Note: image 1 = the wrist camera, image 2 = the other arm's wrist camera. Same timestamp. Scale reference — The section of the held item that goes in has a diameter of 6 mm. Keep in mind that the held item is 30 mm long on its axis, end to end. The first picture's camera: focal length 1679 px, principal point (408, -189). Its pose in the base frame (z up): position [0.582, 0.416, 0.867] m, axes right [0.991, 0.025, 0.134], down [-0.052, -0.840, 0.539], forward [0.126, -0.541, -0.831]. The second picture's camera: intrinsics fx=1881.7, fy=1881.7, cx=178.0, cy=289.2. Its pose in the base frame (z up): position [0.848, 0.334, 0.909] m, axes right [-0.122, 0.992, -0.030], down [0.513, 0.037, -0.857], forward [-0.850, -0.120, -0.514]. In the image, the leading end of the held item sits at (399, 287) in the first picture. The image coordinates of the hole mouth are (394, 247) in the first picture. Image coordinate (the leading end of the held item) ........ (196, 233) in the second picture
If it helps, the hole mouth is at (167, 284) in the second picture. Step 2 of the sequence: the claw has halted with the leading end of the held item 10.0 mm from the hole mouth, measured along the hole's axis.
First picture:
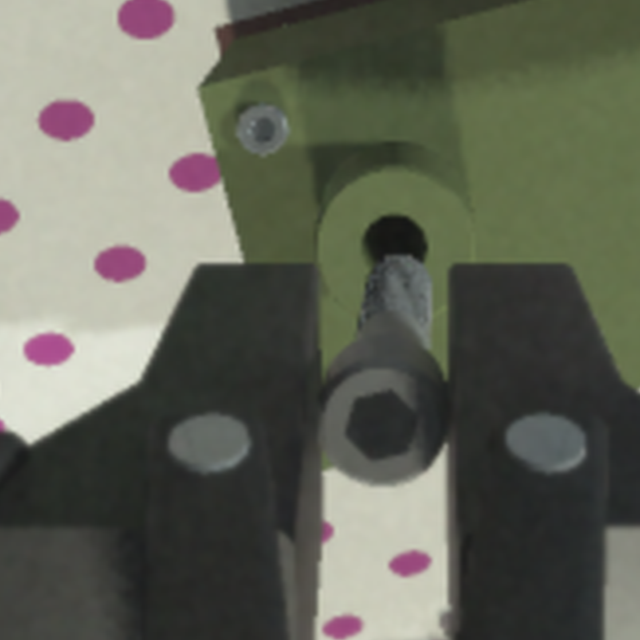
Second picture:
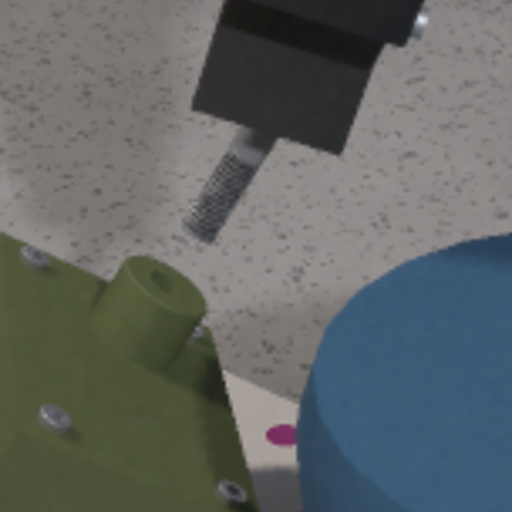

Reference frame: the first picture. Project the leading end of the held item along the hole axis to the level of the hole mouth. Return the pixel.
(400, 255)
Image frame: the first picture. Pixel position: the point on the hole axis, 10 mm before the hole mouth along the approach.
(392, 278)
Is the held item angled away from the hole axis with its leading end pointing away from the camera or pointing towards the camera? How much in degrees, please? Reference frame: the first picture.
Towards, 2°
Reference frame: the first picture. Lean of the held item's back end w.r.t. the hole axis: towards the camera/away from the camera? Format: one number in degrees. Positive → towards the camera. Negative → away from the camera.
-2
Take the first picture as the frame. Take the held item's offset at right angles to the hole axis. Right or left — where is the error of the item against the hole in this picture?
Right
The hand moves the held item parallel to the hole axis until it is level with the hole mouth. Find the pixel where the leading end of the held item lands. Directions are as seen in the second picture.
(163, 283)
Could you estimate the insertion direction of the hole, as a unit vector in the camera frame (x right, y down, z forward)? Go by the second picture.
[-0.52, 0.77, 0.38]
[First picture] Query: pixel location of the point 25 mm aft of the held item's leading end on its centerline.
(384, 398)
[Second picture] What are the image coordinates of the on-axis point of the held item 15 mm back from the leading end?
(246, 153)
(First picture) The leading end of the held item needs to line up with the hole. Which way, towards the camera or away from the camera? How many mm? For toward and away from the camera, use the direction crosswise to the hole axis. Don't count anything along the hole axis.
Towards, 0.7 mm
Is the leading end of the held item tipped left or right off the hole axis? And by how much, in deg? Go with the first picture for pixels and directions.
Right, 1°
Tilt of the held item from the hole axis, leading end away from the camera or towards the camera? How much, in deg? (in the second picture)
Towards, 1°
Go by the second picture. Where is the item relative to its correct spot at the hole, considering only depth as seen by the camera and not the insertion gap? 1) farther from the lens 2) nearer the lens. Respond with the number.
2
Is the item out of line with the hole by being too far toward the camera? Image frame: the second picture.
Yes
